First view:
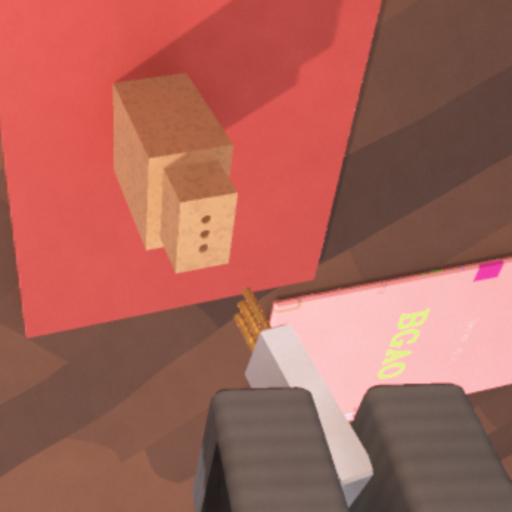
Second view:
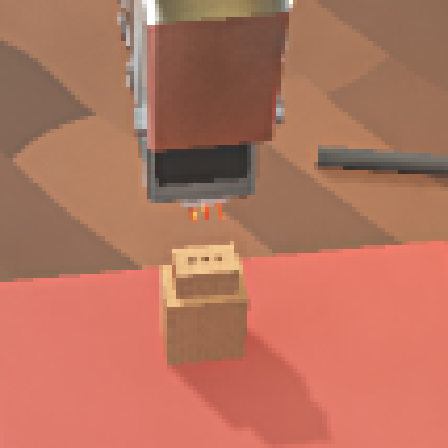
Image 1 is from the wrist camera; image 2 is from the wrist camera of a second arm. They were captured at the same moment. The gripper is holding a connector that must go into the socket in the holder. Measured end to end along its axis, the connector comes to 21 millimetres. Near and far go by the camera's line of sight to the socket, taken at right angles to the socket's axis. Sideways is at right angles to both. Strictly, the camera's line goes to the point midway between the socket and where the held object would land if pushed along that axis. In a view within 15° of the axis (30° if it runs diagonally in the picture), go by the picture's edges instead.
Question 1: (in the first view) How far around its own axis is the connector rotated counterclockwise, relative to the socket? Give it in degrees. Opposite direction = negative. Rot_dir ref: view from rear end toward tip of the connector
-2
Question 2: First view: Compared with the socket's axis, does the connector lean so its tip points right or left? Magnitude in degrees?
left, 1 degree
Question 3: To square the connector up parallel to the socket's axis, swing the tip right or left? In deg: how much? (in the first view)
right, 1 degree
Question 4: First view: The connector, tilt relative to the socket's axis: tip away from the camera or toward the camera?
toward
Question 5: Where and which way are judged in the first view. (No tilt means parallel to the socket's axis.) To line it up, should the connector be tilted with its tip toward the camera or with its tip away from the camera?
Tilt it 8° with its tip away from the camera.
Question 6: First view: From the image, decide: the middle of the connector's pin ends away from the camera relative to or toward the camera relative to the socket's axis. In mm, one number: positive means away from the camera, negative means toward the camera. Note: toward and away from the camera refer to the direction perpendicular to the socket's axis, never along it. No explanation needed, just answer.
0
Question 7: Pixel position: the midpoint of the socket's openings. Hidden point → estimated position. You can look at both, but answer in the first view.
[205, 234]
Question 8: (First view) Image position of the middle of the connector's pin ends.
[241, 303]
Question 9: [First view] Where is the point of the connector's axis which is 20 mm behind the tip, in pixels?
[338, 481]
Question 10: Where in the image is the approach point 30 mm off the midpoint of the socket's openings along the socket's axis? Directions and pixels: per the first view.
[320, 460]
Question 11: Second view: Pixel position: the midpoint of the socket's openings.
[205, 259]
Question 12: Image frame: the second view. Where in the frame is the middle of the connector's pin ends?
[207, 218]
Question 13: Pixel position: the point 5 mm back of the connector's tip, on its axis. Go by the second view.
[205, 201]
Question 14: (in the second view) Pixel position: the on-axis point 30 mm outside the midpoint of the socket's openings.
[209, 145]
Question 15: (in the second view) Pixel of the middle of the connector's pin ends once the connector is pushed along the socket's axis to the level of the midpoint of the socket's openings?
[205, 259]
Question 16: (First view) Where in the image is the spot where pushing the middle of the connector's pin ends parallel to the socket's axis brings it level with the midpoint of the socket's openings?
[206, 233]
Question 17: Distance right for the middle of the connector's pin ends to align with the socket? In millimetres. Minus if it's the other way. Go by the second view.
0
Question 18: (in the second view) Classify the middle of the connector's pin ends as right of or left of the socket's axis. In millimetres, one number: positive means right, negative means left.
0
